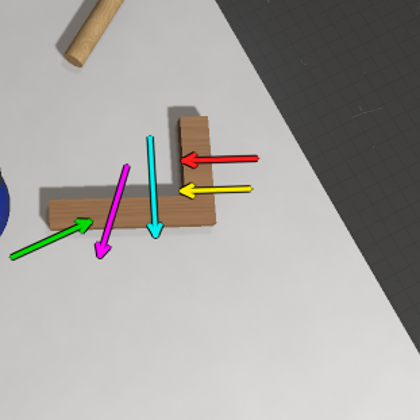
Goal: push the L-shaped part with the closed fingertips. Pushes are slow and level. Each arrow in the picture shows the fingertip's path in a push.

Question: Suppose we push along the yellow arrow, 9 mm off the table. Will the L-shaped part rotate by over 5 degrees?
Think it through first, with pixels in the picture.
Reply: The push goes from [249, 188] to [181, 191].
In the picture, it goes mostly left.
The center of mass is at [153, 194].
The push's line passes through the center of mass.
Pushing left, through the center of mass, slides it with almost no turn.
Answer: No
